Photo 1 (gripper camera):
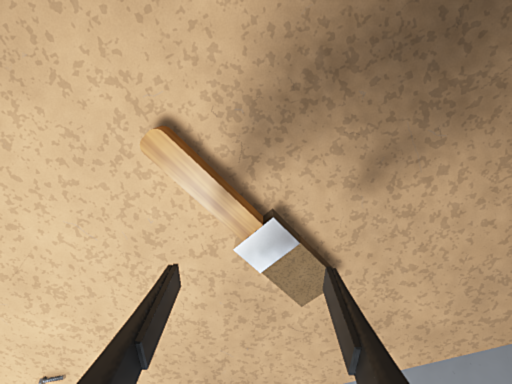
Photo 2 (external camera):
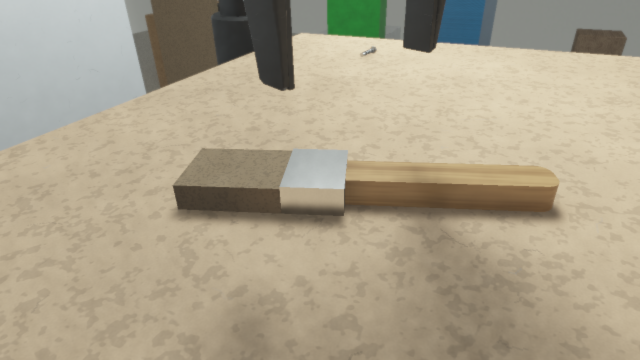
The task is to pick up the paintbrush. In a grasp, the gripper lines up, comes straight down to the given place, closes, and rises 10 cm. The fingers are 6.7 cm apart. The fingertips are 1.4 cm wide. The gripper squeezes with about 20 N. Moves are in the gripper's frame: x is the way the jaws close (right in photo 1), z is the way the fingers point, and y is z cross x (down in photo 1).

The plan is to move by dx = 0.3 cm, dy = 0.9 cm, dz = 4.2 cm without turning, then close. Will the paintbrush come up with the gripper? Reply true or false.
false

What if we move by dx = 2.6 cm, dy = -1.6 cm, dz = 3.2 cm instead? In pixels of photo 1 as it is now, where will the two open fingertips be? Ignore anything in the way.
[240, 214] and [360, 216]

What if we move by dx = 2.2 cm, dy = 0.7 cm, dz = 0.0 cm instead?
[228, 287] and [369, 291]

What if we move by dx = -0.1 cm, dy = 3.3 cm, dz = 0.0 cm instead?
[185, 325] and [314, 328]
